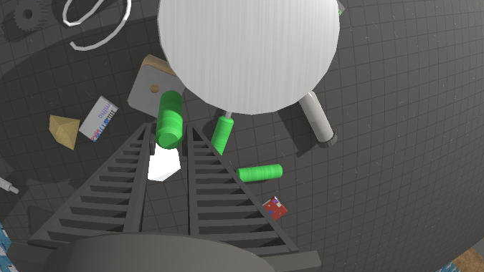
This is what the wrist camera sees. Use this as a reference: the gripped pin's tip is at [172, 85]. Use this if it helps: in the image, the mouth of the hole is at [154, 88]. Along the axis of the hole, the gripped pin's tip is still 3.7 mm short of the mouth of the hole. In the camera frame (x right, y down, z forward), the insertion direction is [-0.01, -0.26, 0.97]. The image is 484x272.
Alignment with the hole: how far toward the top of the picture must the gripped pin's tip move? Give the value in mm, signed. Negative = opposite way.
-3

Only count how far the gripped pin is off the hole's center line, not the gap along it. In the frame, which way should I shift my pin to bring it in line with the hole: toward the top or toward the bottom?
bottom

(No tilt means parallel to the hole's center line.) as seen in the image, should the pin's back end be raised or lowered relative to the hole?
it should be raised.

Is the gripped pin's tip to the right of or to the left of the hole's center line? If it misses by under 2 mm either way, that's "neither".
Right

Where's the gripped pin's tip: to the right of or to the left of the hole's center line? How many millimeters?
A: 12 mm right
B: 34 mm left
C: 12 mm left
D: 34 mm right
A
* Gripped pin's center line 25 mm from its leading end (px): [171, 103]
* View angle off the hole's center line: 13.0°
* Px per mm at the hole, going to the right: 1.4
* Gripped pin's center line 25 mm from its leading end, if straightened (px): [171, 94]
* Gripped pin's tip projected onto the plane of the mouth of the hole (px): [172, 84]
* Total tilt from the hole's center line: 13.6°
